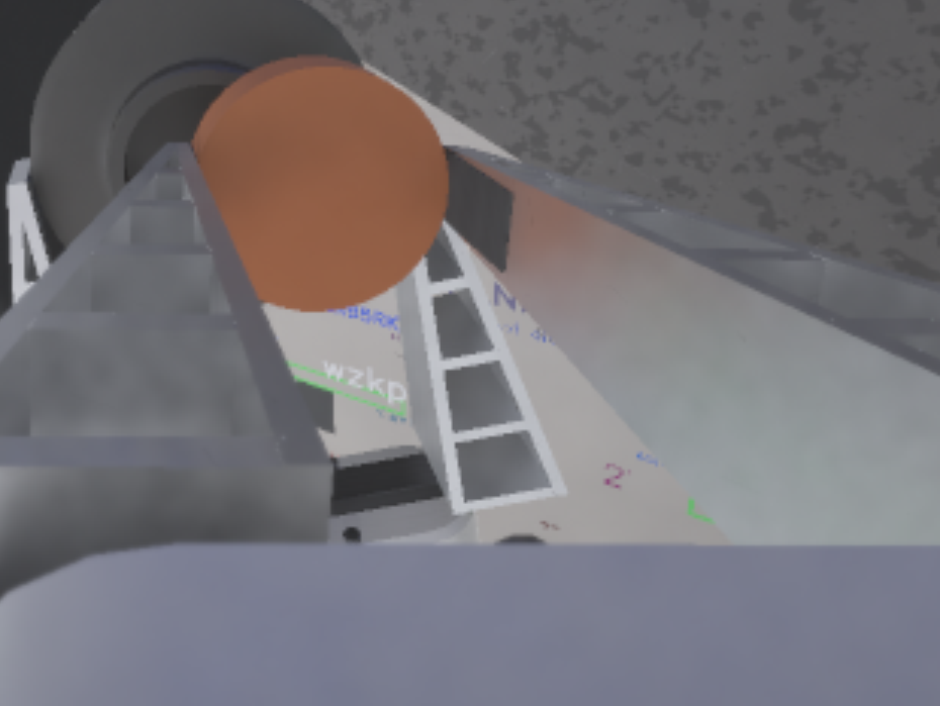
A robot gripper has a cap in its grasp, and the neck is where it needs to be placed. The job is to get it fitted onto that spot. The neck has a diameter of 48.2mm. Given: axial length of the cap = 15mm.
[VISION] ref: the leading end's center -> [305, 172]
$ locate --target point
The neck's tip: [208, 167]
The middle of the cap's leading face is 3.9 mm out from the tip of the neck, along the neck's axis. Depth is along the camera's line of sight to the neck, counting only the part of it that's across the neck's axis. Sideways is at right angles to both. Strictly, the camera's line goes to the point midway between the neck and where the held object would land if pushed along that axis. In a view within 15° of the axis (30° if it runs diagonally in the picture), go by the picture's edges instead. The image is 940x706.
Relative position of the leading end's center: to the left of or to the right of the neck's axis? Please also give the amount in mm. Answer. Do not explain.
Right, 20.3 mm

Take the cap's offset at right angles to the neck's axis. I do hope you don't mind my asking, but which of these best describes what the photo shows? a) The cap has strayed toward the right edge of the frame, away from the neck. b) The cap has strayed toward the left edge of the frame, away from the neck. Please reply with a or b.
a

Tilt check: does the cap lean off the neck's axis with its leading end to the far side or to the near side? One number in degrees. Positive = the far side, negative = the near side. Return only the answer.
-1

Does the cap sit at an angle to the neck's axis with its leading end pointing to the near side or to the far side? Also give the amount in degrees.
Near side, 1°

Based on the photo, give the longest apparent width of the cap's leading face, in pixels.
238 px

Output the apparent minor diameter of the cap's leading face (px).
223 px

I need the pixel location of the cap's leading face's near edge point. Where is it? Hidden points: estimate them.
[263, 64]

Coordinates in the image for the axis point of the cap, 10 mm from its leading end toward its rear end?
[315, 186]

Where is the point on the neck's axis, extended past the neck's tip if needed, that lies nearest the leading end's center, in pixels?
[209, 172]

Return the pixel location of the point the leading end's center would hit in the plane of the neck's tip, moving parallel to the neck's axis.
[302, 167]
